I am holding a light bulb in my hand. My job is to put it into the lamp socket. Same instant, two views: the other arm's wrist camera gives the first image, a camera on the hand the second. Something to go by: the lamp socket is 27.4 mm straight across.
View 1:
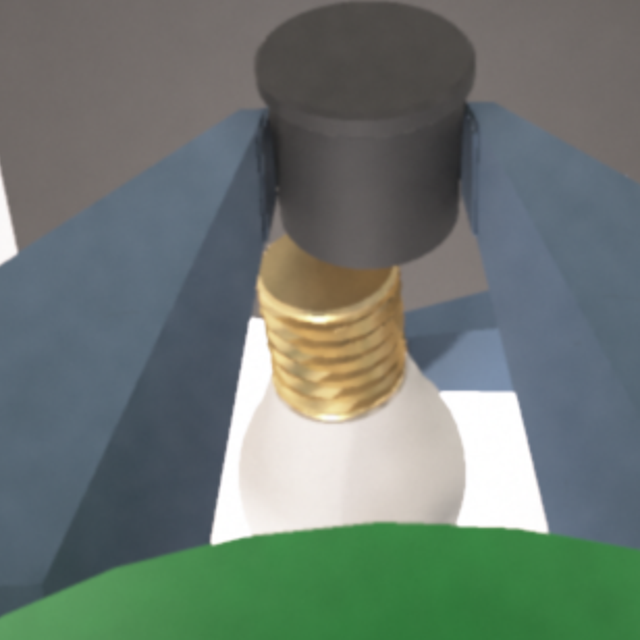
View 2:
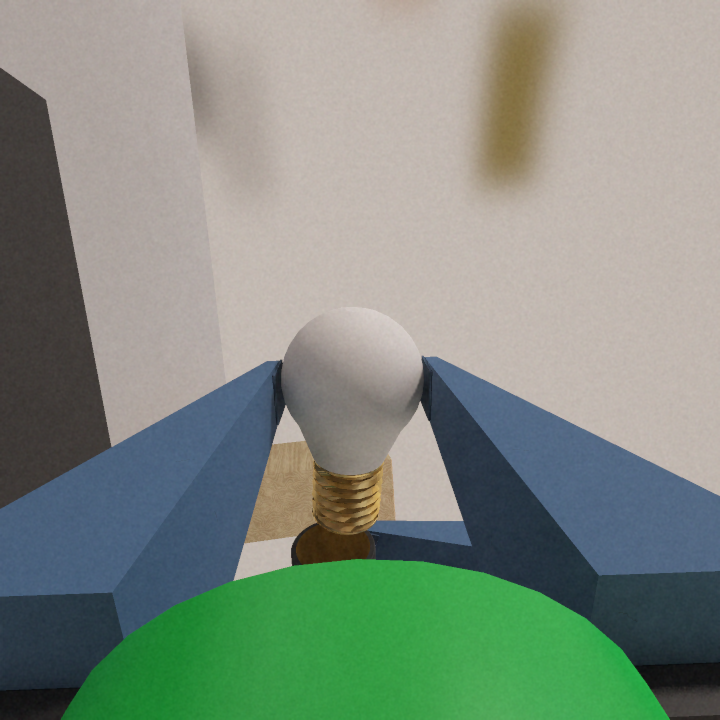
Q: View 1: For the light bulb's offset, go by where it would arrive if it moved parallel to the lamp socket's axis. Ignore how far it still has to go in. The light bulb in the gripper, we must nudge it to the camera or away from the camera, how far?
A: Away from the camera, 5 mm.
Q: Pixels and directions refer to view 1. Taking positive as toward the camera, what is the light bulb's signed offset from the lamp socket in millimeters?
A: +5 mm
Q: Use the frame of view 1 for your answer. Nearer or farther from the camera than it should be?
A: nearer
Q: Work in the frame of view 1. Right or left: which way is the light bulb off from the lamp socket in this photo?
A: It's off to the left.
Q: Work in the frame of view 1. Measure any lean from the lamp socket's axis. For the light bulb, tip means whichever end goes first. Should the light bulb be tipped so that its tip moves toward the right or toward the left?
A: Its tip should move toward the right.
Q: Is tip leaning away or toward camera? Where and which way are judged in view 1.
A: away
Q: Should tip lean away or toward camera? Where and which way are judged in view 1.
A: toward
